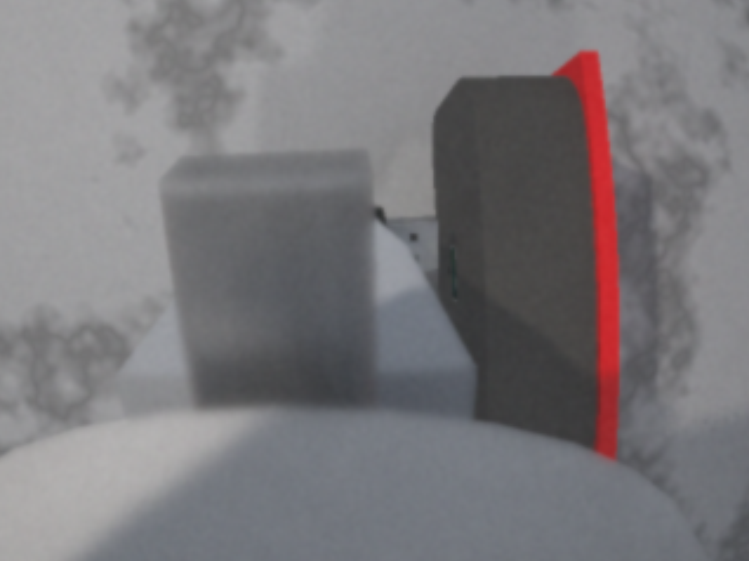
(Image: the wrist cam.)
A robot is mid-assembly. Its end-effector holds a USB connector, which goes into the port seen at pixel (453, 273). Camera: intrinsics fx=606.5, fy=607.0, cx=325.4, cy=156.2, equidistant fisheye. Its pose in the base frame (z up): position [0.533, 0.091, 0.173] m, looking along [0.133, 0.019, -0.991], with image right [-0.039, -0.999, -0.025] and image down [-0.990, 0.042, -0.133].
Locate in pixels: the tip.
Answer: (437, 243)
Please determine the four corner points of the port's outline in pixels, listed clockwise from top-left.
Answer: (450, 246), (454, 247), (456, 300), (452, 298)
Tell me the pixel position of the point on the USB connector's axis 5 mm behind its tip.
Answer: (415, 244)
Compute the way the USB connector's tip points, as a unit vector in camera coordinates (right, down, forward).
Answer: [1.00, -0.04, -0.02]
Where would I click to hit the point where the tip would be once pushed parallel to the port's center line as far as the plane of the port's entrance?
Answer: (459, 241)
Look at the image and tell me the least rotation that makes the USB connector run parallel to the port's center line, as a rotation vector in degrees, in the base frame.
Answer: [0, 0, 0]
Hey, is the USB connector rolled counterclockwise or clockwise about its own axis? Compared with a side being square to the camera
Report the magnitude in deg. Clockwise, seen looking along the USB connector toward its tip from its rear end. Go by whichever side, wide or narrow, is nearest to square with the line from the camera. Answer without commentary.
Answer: Clockwise, 24 degrees
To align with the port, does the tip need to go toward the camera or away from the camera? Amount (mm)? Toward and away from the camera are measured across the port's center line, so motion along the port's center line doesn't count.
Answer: Unclear from this view: somewhere between 0.0 mm and 13.0 mm away. I'd look again from closer, or from another side.
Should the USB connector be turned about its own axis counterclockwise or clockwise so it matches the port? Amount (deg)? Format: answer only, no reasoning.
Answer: Counterclockwise, 23 degrees
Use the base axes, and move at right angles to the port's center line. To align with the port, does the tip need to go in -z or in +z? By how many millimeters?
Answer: Can't tell exactly from this view: probably between 12.0 mm -z and 1.0 mm +z. I'd look again from closer, or from another side.
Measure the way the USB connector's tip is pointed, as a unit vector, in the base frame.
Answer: [0.00, -1.00, 0.00]
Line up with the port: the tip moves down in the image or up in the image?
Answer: Down
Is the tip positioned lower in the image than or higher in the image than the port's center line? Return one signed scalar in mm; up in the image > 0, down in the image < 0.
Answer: 7.3
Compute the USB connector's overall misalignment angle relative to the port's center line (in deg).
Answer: 0 degrees
